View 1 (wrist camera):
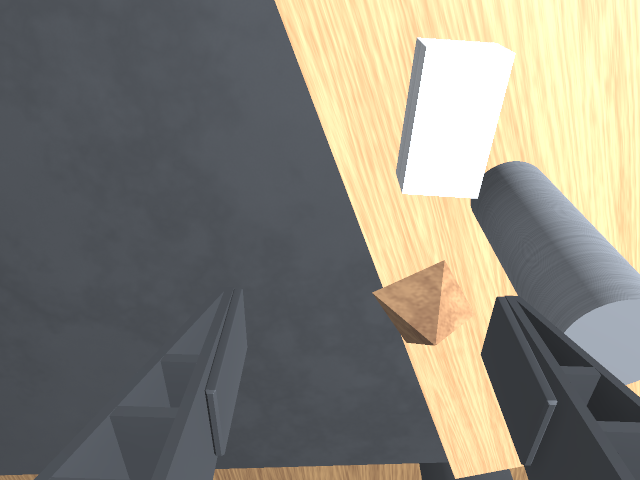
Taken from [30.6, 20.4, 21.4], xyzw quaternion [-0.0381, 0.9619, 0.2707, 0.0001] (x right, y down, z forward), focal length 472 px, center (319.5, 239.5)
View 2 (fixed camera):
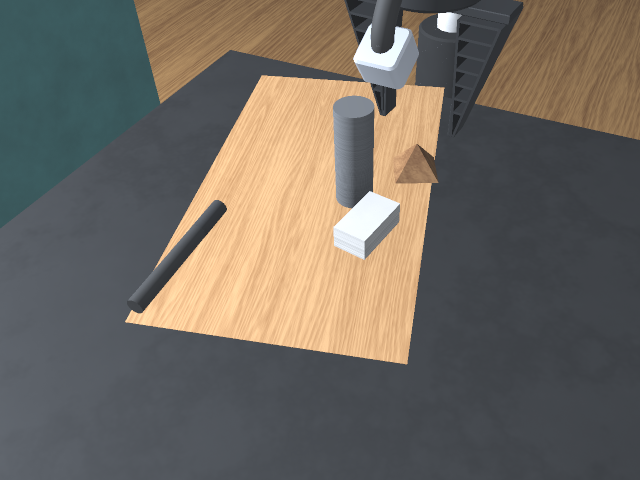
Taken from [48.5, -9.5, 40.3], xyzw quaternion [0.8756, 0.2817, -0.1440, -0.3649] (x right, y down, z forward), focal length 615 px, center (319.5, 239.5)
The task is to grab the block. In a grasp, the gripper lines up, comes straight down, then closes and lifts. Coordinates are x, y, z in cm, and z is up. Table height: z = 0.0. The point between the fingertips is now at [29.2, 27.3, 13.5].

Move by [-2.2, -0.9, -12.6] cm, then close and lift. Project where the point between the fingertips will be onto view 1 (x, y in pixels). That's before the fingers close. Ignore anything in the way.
[399, 117]

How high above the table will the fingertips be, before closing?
0.9 cm

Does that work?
No

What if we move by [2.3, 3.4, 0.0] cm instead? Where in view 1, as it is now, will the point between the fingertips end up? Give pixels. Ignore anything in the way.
[260, 415]

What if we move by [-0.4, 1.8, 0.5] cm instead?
[374, 395]

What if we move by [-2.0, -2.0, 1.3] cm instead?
[496, 296]
